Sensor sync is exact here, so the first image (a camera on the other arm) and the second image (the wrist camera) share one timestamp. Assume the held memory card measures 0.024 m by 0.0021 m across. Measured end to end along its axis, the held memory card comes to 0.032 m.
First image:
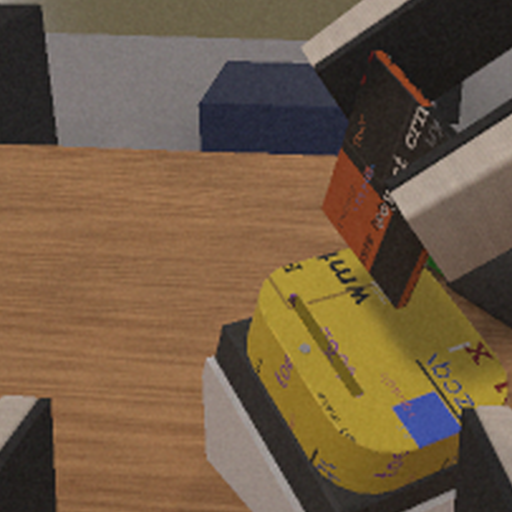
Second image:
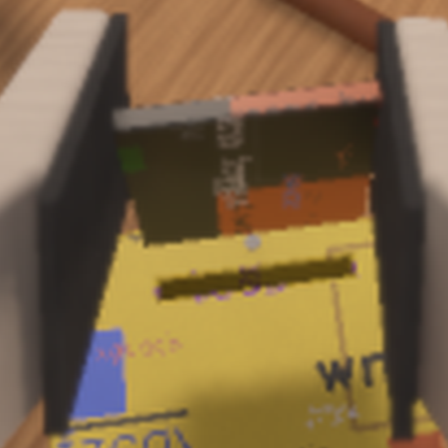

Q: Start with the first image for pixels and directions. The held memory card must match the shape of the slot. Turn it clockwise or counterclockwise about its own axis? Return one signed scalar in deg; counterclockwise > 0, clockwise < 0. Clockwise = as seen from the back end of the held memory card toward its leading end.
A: 0
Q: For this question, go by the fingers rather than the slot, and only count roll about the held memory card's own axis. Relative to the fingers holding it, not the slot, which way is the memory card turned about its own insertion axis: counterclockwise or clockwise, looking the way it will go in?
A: Counterclockwise
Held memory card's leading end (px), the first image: (361, 256)
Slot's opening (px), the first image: (325, 342)
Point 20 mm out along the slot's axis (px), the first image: (353, 268)
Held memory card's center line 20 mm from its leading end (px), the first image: (397, 164)
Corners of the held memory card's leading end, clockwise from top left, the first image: (320, 209), (330, 207), (405, 307), (395, 310)
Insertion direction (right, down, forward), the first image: [-0.22, 0.66, 0.72]
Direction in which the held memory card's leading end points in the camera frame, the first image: [-0.23, 0.66, 0.72]
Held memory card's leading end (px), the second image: (253, 224)
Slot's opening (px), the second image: (256, 277)
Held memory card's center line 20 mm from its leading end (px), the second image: (250, 155)
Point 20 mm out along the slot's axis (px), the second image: (253, 223)
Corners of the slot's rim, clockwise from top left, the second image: (157, 280), (351, 255), (354, 275), (158, 300)
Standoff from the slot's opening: 22 mm
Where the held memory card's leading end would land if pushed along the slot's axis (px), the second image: (256, 285)
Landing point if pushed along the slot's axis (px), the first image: (329, 341)
